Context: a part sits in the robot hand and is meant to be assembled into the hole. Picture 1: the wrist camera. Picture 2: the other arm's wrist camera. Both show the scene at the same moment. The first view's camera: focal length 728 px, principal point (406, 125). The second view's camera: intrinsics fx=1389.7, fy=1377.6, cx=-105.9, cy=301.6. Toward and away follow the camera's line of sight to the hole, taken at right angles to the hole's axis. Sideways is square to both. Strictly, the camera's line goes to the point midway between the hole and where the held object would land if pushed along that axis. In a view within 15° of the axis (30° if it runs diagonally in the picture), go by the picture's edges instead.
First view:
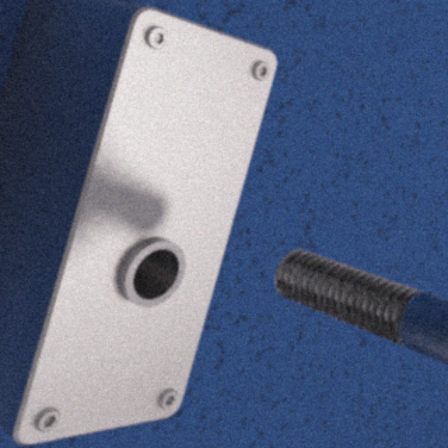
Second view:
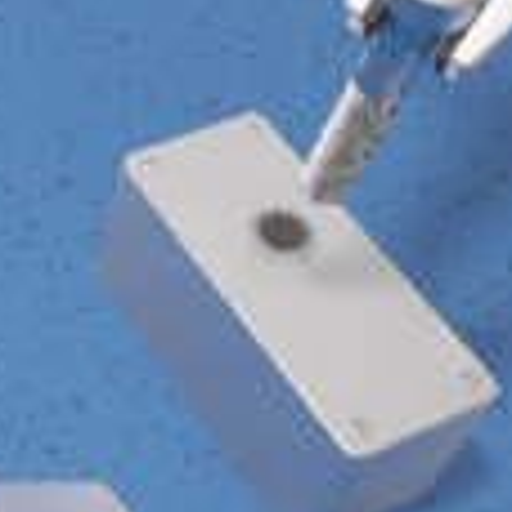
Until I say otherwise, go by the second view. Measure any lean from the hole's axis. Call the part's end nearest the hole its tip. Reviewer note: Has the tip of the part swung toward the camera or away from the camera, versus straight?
The tip has swung 1.8° away from the camera.

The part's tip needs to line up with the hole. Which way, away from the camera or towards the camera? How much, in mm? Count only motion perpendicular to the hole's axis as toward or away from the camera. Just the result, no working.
away, 12.5 mm

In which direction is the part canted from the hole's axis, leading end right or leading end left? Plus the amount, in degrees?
left, 3.1 degrees

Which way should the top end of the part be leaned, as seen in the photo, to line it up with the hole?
Left
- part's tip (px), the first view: (292, 272)
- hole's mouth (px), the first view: (156, 274)
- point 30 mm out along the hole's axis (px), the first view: (252, 328)
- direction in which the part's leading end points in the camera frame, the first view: [-0.80, -0.15, 0.58]
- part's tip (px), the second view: (321, 187)
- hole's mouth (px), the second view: (282, 231)
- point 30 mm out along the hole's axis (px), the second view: (325, 136)
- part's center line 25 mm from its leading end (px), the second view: (369, 102)
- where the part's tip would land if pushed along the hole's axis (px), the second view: (280, 276)
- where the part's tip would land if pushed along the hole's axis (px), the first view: (200, 229)
